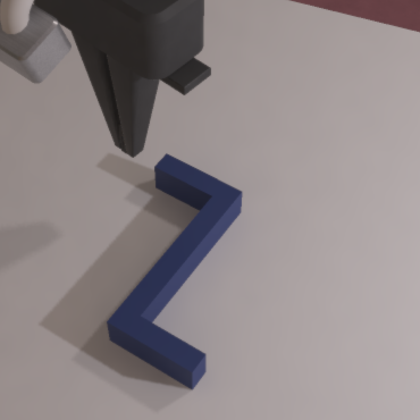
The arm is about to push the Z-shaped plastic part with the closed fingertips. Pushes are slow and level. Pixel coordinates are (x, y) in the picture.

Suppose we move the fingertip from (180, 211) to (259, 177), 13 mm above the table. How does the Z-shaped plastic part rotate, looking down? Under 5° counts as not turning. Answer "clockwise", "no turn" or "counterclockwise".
clockwise
